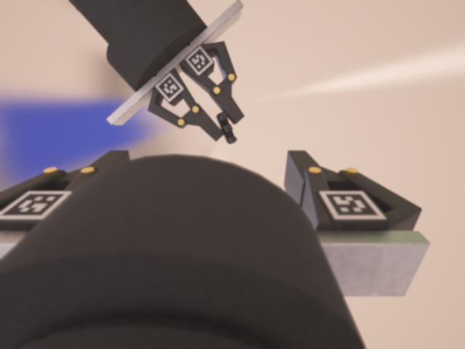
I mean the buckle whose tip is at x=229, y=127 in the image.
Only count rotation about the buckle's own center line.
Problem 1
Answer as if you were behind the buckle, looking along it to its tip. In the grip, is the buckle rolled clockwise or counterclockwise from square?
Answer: Counterclockwise
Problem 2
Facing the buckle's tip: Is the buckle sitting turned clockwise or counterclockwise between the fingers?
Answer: Clockwise
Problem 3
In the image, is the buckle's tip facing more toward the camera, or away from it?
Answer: Toward
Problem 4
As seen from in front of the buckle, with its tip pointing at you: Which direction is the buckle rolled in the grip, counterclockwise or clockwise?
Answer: Clockwise
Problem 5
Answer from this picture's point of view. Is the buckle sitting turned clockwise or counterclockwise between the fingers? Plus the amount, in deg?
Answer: Clockwise, 18°
